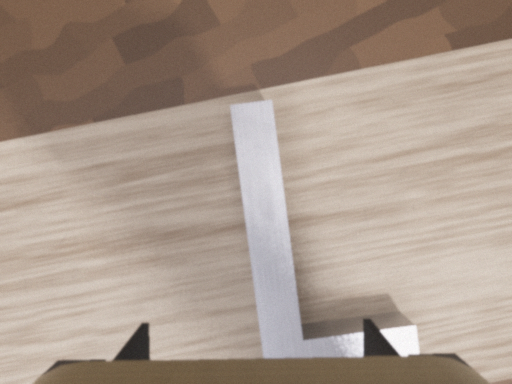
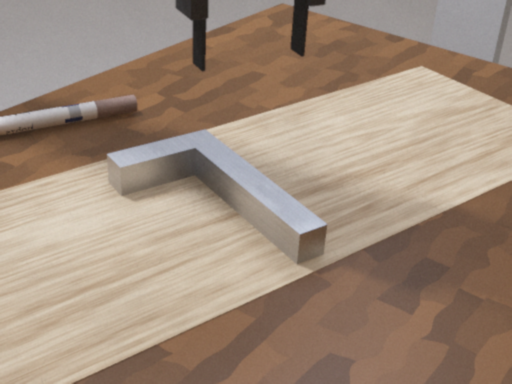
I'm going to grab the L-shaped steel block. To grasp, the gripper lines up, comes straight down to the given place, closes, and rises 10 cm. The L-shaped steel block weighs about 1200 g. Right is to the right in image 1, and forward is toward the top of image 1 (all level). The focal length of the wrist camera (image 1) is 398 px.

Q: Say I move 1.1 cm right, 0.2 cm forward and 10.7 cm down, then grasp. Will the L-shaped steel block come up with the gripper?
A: Yes.
